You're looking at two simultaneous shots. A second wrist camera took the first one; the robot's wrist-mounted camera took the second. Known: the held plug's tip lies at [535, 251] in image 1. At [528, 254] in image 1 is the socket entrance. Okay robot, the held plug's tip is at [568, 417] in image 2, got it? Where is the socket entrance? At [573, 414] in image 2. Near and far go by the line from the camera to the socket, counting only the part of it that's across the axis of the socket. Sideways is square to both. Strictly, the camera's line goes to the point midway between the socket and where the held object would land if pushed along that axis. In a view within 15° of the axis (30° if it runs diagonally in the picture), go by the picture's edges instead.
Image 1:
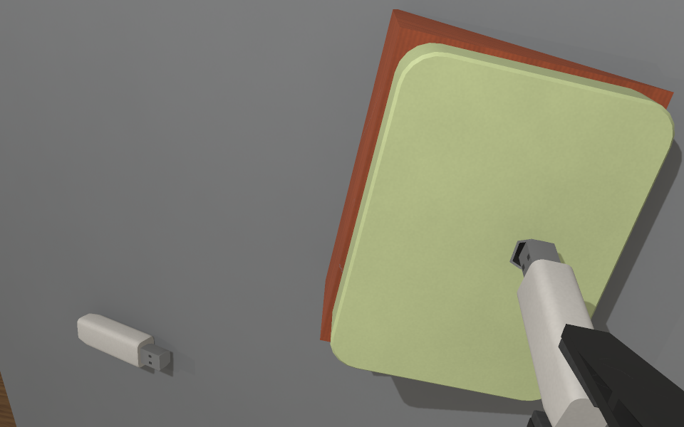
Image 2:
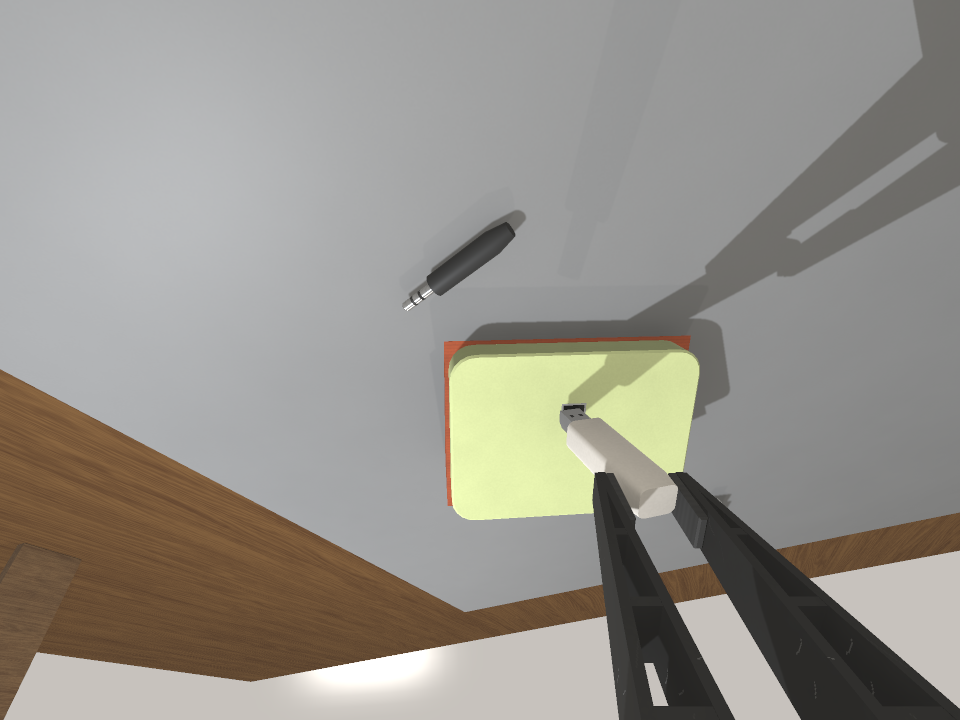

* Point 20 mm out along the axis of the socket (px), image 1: [549, 293]
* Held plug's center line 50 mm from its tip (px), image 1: [580, 404]
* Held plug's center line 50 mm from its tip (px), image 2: [650, 494]
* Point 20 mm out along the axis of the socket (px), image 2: [590, 438]
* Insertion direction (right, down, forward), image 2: [-0.10, -0.32, 0.94]
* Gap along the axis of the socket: 0.0031 m
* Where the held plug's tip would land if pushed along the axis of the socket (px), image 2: [566, 414]
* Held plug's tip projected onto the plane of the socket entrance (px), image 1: [532, 246]

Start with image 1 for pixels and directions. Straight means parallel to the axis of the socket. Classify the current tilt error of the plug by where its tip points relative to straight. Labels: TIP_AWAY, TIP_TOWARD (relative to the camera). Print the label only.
TIP_TOWARD

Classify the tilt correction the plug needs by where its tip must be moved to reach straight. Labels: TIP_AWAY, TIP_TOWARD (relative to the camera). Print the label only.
TIP_AWAY

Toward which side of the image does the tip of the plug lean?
Right

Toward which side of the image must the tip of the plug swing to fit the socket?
Left

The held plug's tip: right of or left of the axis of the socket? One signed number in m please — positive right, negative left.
0.0019

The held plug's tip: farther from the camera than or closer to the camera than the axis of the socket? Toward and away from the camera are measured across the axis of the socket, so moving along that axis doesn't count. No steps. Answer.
Closer

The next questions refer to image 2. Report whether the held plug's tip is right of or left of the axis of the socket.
Left

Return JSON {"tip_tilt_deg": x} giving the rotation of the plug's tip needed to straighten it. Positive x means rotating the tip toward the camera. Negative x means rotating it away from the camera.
{"tip_tilt_deg": -6.2}

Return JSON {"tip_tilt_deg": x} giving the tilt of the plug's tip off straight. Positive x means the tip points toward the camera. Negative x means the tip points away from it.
{"tip_tilt_deg": 6.2}

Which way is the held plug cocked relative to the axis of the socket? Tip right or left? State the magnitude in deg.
Left, 8.7°

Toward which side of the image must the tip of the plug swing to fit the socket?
Right
